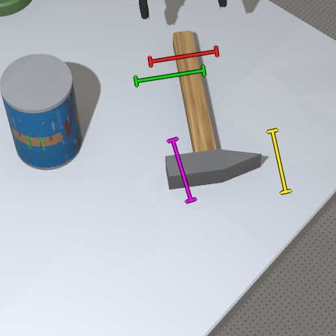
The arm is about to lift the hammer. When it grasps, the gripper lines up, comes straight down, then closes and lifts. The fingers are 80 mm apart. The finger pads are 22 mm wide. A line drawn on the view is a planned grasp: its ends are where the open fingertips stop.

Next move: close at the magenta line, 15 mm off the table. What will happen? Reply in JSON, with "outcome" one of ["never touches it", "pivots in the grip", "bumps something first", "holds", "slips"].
{"outcome": "holds"}
